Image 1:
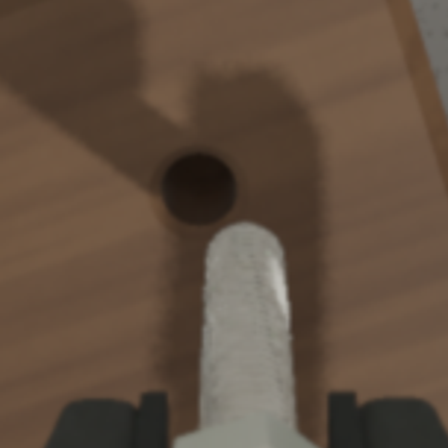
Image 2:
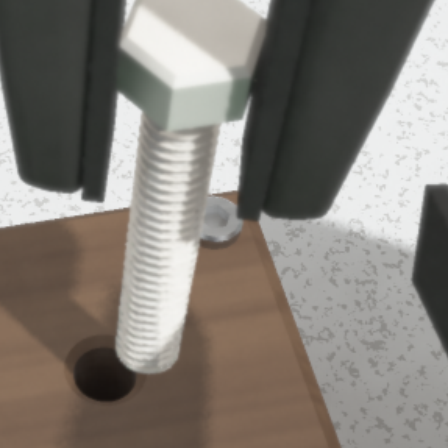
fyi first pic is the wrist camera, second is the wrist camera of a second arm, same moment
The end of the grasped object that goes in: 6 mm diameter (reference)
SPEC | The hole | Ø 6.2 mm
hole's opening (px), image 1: [198, 193]
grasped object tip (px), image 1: [244, 258]
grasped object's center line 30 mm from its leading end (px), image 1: [248, 438]
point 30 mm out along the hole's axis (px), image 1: [190, 347]
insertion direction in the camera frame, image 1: [0.01, -0.48, 0.88]
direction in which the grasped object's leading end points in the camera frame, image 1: [0.01, -0.48, 0.88]
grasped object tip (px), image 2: [147, 348]
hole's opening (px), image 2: [105, 369]
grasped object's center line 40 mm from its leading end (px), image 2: [191, 44]
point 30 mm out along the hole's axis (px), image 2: [125, 178]
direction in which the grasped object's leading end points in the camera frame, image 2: [0.01, 0.57, 0.82]
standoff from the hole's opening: 8.5 mm
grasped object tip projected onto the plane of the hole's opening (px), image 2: [140, 394]
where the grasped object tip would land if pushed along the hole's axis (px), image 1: [244, 220]
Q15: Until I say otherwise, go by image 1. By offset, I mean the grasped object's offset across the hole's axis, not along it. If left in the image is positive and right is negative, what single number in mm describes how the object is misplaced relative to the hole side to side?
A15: -3.7 mm
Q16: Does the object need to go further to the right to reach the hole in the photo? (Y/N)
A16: N
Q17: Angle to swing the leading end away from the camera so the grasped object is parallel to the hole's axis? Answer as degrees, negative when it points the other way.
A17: 0.0
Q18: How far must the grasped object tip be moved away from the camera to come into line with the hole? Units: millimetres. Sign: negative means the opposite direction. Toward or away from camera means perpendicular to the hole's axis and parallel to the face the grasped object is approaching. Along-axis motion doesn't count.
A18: -2.2
